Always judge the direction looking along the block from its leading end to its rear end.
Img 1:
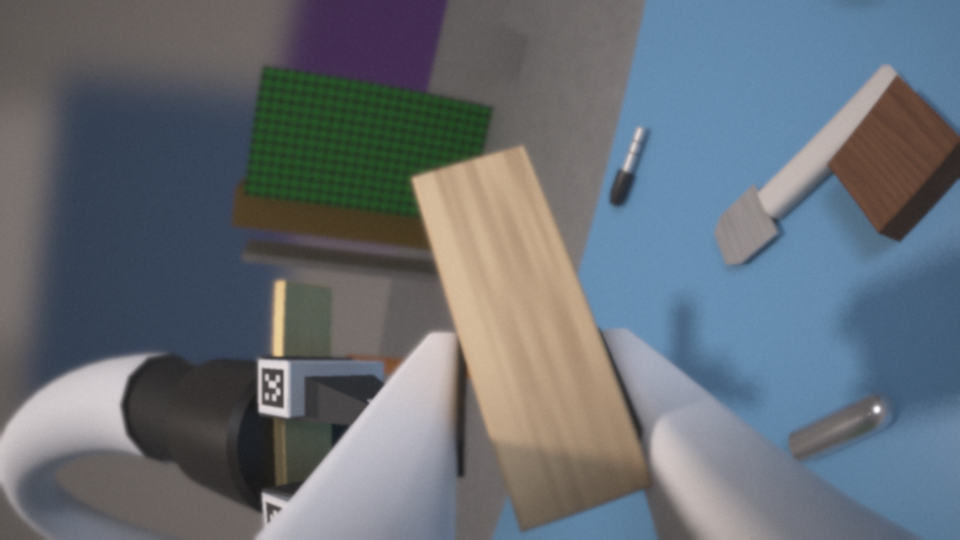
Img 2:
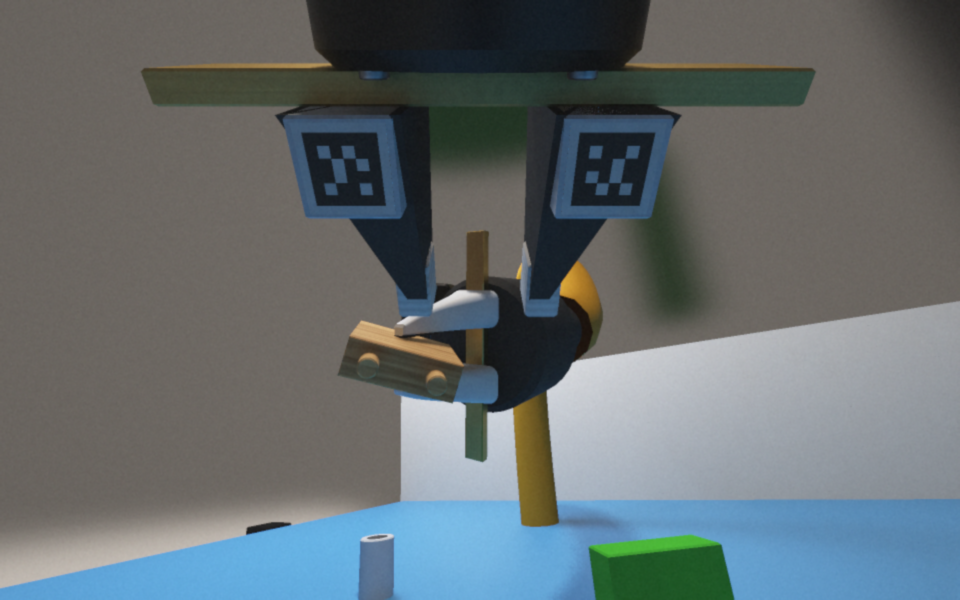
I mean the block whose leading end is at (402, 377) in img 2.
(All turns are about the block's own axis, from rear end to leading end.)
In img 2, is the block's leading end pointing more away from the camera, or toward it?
Toward
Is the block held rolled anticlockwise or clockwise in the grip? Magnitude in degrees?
Clockwise, 16°
